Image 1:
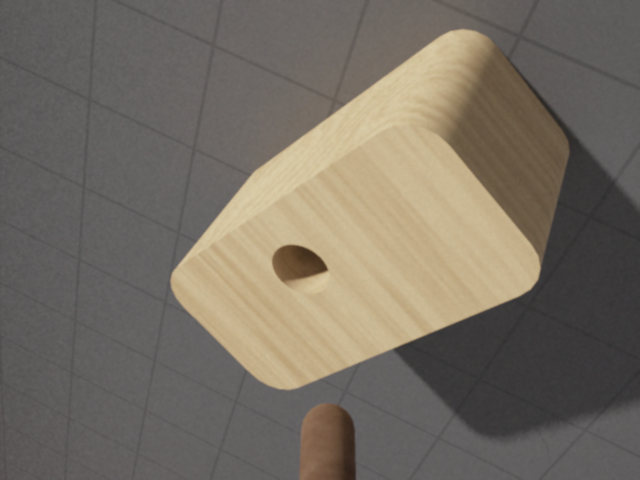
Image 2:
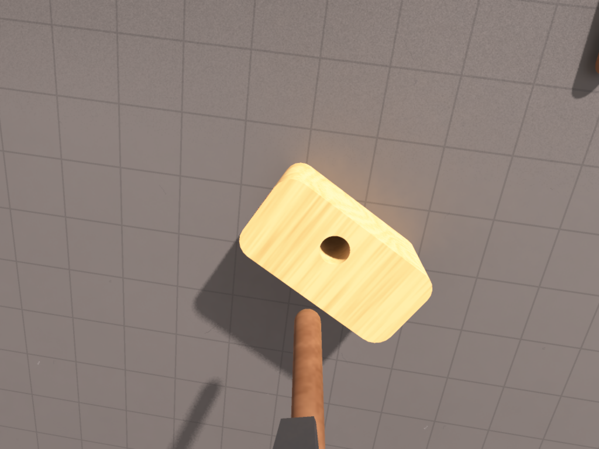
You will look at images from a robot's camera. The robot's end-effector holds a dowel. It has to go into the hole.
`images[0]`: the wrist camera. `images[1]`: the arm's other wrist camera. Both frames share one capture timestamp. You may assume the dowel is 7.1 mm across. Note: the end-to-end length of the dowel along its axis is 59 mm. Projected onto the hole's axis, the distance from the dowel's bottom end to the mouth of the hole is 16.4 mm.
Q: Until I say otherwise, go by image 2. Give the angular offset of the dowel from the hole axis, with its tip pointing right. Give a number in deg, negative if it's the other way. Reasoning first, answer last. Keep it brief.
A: Tip at x=307, y=312
20 mm back along its center line: x=307, y=380
If it were straight, that would be at x=301, y=358
The difference has a component of 7.8 px right
At about 4.41 px/mm, that's 7.8 / 4.41 = 1.8 mm
Its rear end leans asin(1.8 / 20) = 5° that way, so its tip points left
Answer: -5
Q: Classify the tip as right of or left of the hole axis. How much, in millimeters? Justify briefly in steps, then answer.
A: Tip at x=307, y=312, hole at x=334, y=250
Gap along the axis ≈ 16.4 mm
Pushed straight in, it lands at x=311, y=284
Its miss has a component of 20.6 px left
Scale that way ≈ 3.28 px/mm
Offset = 20.6 / 3.28 = 6.3 mm
Answer: 6.3 mm left
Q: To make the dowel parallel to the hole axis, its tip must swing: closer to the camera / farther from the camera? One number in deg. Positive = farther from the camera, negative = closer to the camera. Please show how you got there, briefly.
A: If it were straight, the dowel would be seen about 31° from end-on
It's seen about 50° from end-on
Its rear end leans 50 - 31 = 19° farther from the camera, so its tip points closer to the camera
Answer: 19
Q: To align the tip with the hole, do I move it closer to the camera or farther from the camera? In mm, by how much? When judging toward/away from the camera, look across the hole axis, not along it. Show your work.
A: Image 2: tip at x=307, y=312, hole at x=334, y=250
Image 1: tip at x=328, y=410, hole at x=300, y=269
Let g be the gap along the axis, d the offset away from image 2's camera, and s the offset to the right in image 2
s ≈ -6.3 mm
In image 2 it looks 16.9 mm out along the axis: 0.37 g + 0.93 d + 0.07 s = 16.9
In image 1 it looks 14.2 mm out along the axis: 0.72 g - 0.15 d - 0.68 s = 14.2
Solving: g = 16.3 mm, d = 12.2 mm
Answer: 12.2 mm closer
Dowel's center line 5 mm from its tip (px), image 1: x=328, y=440
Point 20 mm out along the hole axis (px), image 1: x=242, y=364
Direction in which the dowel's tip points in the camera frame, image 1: [0.02, -0.61, 0.79]
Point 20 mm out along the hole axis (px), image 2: x=334, y=279
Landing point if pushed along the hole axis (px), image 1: x=366, y=329
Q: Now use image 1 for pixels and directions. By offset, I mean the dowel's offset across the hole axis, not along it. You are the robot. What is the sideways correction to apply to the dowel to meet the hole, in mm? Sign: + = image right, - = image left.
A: -12.9 mm
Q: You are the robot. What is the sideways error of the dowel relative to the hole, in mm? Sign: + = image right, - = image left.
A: +12.9 mm
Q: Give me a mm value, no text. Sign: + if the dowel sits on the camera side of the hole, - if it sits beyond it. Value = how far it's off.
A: -4.6
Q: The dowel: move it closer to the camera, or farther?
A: Closer
